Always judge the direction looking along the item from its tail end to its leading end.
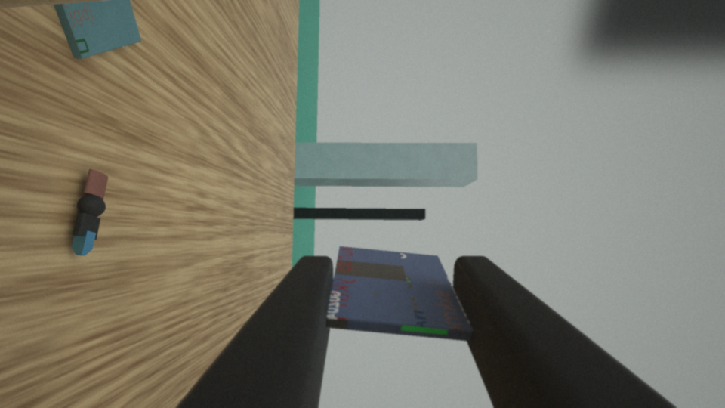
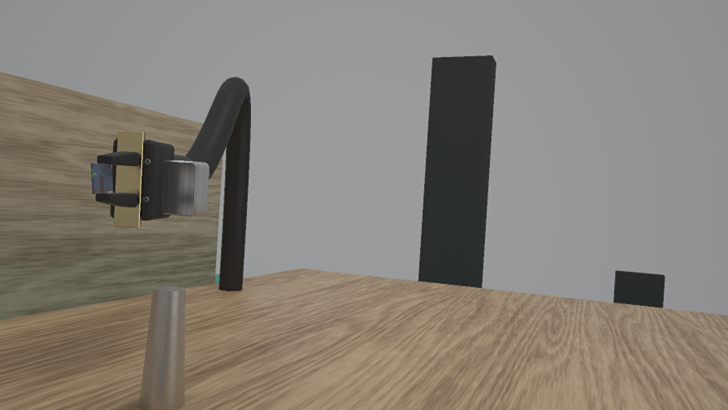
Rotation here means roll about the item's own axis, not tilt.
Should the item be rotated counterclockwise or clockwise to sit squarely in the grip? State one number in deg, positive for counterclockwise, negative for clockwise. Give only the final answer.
6
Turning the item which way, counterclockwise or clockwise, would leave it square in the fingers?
Counterclockwise
